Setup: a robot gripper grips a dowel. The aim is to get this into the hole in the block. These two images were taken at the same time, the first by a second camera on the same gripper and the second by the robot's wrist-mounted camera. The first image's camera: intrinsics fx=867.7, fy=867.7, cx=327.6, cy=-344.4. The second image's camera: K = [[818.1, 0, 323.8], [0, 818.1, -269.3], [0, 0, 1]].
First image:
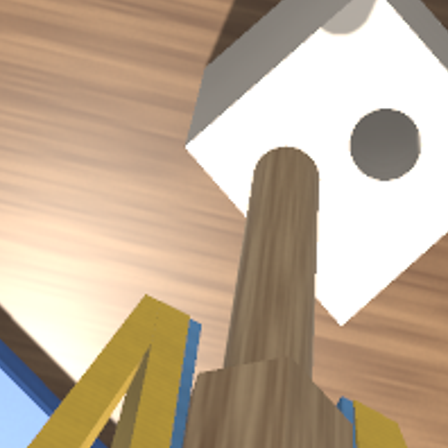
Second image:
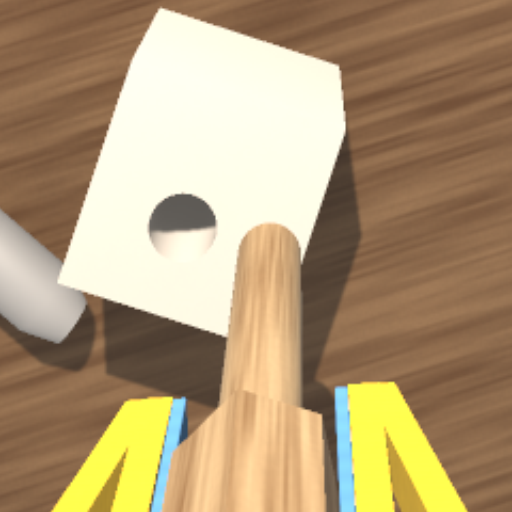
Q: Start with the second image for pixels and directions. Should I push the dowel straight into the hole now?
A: No. Swing the dowel's tail end 3° farther from the camera, pivoting on its tip. Move the dowel 14 mm left and 7 mm farther from the camera. Then push it straight in.
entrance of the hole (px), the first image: (385, 144)
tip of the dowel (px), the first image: (286, 179)
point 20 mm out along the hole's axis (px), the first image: (399, 229)
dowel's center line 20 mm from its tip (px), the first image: (275, 292)
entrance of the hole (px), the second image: (182, 227)
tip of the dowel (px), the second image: (269, 255)
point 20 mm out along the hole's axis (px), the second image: (160, 315)
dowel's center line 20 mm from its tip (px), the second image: (263, 351)
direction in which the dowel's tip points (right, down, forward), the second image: [-0.03, 0.06, 1.00]
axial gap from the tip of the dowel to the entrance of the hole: 15 mm
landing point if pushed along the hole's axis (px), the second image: (273, 198)
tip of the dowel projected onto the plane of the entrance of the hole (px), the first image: (288, 122)
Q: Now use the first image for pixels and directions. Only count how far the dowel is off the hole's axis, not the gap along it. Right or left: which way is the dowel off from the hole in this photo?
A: It's off to the left.
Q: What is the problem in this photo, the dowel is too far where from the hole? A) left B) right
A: A
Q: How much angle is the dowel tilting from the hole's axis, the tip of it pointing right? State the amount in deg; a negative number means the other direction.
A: 2
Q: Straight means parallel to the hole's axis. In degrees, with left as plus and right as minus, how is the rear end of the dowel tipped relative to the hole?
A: +2°
